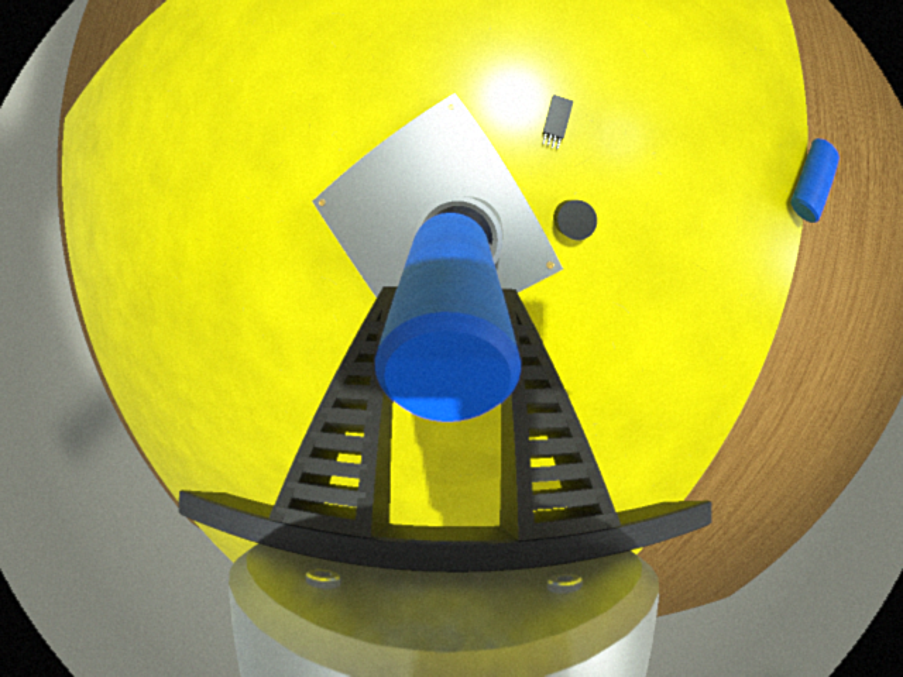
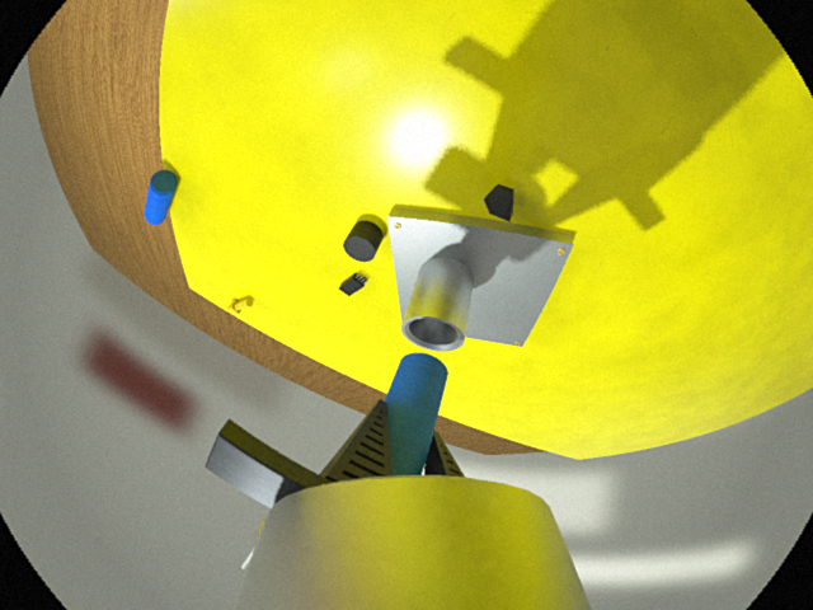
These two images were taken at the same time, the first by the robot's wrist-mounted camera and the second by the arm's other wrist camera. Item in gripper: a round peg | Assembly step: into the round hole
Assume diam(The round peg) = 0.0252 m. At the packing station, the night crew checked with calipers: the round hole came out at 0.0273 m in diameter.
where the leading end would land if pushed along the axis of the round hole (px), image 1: (458, 240)
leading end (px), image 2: (424, 366)
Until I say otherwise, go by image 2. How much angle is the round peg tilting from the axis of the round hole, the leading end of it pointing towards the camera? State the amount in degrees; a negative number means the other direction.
-14
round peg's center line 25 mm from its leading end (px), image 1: (449, 279)
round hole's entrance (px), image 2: (432, 335)
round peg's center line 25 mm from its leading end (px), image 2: (411, 407)
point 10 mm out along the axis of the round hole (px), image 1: (454, 243)
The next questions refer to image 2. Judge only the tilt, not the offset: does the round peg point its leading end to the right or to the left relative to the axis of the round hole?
right
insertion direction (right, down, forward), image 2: [0.25, -0.78, 0.57]
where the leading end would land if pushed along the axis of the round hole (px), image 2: (432, 335)
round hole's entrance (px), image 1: (457, 240)
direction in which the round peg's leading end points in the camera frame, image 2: [0.28, -0.61, 0.74]
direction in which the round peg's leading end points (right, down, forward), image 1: [0.01, -0.60, 0.80]
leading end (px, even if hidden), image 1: (450, 247)
